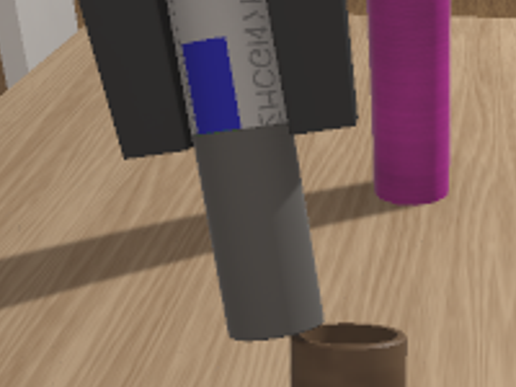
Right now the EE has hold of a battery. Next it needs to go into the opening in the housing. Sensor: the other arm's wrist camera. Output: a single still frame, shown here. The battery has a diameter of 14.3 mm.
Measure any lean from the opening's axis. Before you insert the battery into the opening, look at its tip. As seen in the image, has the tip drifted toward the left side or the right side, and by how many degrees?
The right side, 9 degrees
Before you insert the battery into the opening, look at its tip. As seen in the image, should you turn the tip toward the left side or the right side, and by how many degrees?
The left side, 9 degrees
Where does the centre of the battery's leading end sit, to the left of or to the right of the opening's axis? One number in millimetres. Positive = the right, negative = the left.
-10.7
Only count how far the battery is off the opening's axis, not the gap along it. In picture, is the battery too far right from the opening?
No
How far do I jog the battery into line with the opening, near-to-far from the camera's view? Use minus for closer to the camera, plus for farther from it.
+3.2 mm
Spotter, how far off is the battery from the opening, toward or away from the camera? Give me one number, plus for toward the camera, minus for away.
+3.2 mm
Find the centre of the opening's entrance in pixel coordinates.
(348, 333)
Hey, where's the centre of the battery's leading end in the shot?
(277, 330)
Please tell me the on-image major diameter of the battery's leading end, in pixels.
97
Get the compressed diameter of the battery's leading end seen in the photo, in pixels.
17
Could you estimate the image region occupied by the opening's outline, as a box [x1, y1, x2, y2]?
[299, 324, 397, 344]
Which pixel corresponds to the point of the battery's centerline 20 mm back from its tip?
(253, 195)
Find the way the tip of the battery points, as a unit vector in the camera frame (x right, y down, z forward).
[0.14, 0.97, 0.21]
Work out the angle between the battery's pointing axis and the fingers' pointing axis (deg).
6
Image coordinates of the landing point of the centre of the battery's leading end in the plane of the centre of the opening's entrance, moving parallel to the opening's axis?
(277, 338)
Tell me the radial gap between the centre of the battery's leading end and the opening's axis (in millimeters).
11.2
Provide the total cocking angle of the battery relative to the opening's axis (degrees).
9
